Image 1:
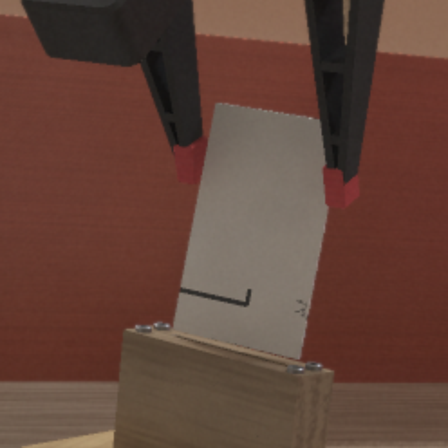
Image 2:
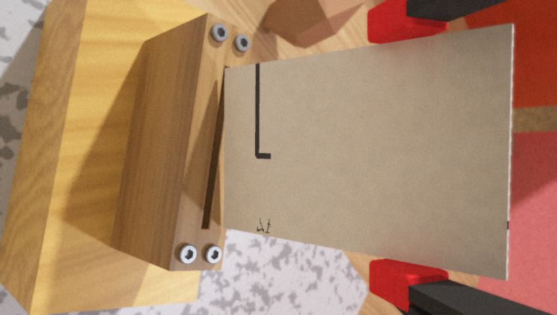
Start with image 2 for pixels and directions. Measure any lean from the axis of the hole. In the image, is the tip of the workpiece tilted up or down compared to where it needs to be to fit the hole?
up
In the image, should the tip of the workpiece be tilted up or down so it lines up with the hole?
down
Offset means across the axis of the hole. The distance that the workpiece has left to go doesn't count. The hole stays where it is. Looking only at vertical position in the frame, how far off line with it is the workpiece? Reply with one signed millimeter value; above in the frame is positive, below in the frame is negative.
-0.9 mm
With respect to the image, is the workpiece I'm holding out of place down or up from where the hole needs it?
down
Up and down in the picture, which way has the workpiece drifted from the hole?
Down
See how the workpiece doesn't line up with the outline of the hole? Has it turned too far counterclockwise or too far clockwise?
counterclockwise
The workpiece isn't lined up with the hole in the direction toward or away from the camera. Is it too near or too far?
Too far
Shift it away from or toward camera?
Toward
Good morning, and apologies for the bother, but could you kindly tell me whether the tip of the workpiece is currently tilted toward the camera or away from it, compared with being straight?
Toward
